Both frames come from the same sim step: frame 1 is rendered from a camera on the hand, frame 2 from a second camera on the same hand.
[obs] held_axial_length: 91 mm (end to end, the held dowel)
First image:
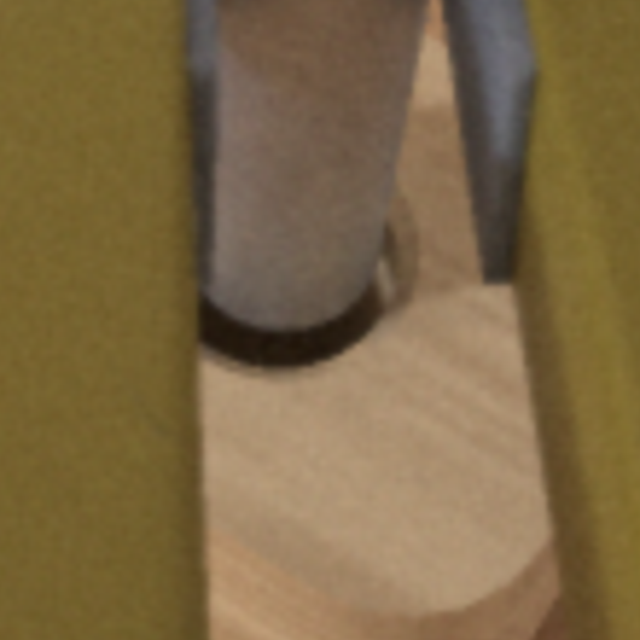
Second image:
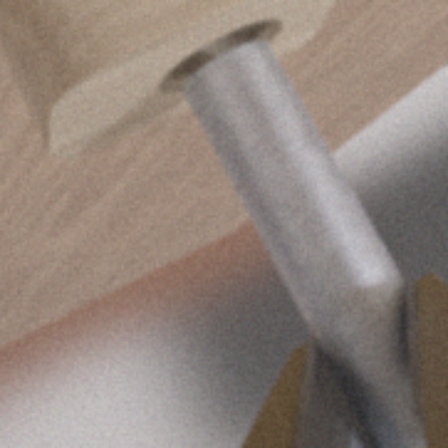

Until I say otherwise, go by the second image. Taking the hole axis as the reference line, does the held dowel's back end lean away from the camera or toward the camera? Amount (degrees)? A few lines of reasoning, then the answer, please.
If it were straight, the held dowel would be seen about 77° from end-on
It's seen about 77° from end-on
Its back end leans 77 - 77 = 0°
Final answer: 0°
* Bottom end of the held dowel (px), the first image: [281, 237]
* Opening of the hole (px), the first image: [277, 246]
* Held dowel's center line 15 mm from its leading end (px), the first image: [295, 128]
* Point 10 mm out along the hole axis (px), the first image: [286, 176]
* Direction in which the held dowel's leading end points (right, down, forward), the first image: [-0.01, 0.51, 0.86]
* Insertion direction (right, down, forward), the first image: [-0.01, 0.51, 0.86]
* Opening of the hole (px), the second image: [221, 56]
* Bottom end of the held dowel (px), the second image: [225, 66]
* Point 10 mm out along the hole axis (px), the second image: [258, 124]
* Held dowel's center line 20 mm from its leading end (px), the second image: [302, 206]
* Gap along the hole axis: 1.4 mm
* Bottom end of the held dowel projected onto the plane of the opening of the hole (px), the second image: [220, 57]
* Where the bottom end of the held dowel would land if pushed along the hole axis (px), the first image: [280, 246]
